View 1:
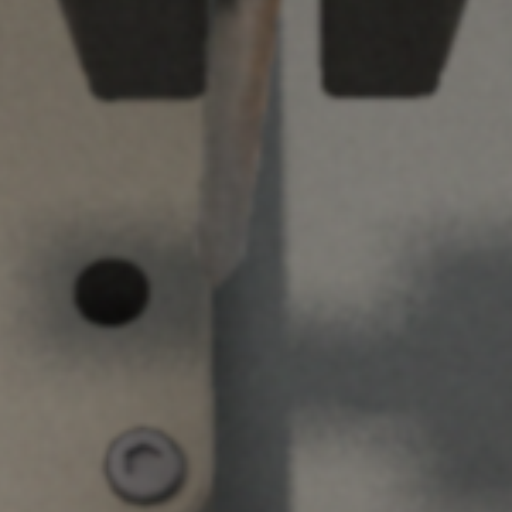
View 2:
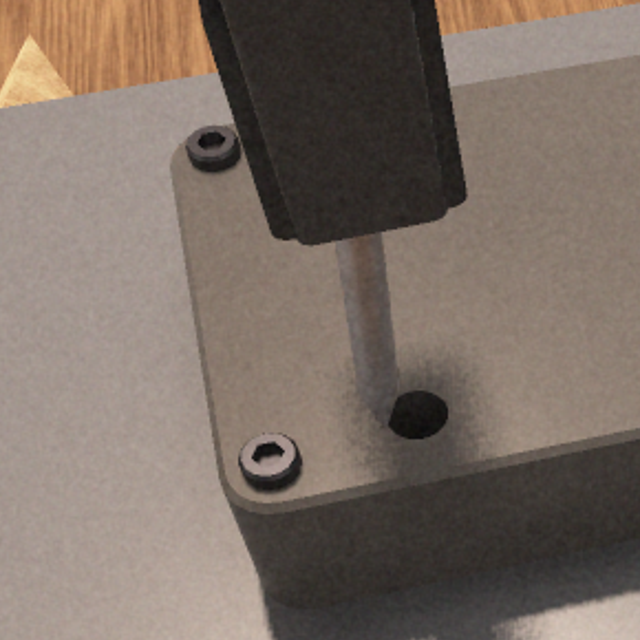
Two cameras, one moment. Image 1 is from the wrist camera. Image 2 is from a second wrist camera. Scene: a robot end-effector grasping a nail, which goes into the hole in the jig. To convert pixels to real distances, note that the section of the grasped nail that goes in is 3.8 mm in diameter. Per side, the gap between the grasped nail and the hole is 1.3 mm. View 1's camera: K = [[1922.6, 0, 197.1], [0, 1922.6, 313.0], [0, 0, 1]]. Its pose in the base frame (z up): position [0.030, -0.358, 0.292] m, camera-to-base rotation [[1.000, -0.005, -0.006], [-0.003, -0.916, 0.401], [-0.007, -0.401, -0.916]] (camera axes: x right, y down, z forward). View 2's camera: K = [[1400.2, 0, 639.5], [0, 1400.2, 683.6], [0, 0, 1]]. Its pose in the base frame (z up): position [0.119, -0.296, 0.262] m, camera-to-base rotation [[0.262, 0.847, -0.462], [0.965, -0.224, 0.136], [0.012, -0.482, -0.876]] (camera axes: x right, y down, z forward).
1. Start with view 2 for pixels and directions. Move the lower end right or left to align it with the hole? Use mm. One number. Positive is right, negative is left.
+3.4
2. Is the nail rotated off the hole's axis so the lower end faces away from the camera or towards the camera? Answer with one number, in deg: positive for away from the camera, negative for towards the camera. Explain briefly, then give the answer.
Lower end at (384, 425)
20 mm back along its center line: (363, 277)
If it were straight, that would be at (347, 269)
The difference has a component of 9.5 px towards the camera
At about 8.88 px/mm, that's 9.5 / 8.88 = 1.1 mm
Its top leans asin(1.1 / 20) = 3° that way, so its lower end points away from the camera
Answer: +3
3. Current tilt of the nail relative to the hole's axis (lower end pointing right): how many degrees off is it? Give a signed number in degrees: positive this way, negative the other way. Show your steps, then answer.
Lower end at (384, 425)
20 mm back along its center line: (363, 277)
If it were straight, that would be at (347, 269)
The difference has a component of 13.9 px right
At about 12.28 px/mm, that's 13.9 / 12.28 = 1.1 mm
Its top leans asin(1.1 / 20) = 3° that way, so its lower end points left
Answer: -3
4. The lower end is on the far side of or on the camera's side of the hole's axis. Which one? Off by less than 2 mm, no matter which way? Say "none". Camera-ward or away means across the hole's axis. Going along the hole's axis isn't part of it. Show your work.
View 2: lower end at (384, 425), hole at (417, 414)
View 1: lower end at (215, 284), hole at (111, 292)
Let g be the gap along the axis, d the offset away from view 2's camera, and s the offset to the right in view 2
s ≈ -3.4 mm
In view 2 it looks -0.5 mm out along the axis: 0.65 g + 0.76 d + 0.01 s = -0.5
In view 1 it looks 8.0 mm across the axis (right is positive): -0.99 d + 0.14 s = 8.0
Solving: g = 9.3 mm, d = -8.6 mm
Answer: Camera's side
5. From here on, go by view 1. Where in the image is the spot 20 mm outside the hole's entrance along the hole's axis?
(98, 179)
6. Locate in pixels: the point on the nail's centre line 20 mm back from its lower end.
(231, 147)
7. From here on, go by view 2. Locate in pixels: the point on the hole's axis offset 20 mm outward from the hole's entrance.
(389, 272)
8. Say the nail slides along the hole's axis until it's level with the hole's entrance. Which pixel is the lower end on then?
(397, 486)
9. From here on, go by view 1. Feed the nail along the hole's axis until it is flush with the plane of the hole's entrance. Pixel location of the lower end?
(215, 331)
